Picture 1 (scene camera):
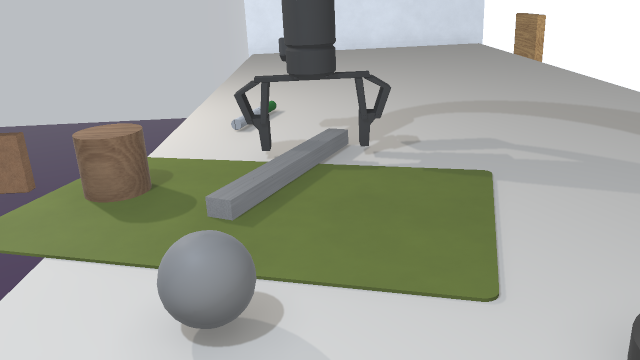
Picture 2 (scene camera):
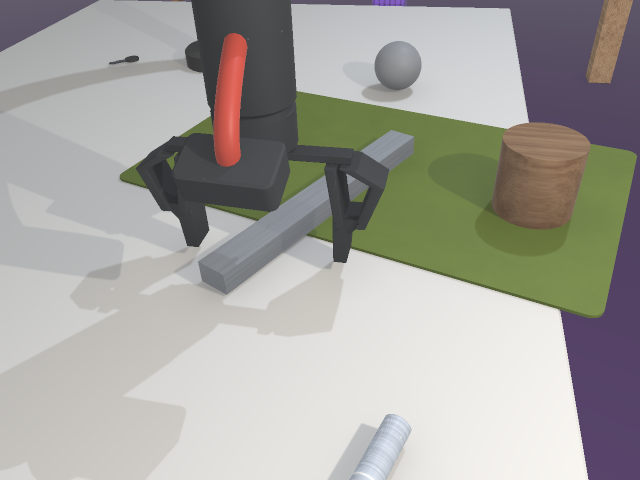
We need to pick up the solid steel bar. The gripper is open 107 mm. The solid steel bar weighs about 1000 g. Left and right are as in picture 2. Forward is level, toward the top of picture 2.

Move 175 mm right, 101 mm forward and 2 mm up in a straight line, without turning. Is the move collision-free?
No.
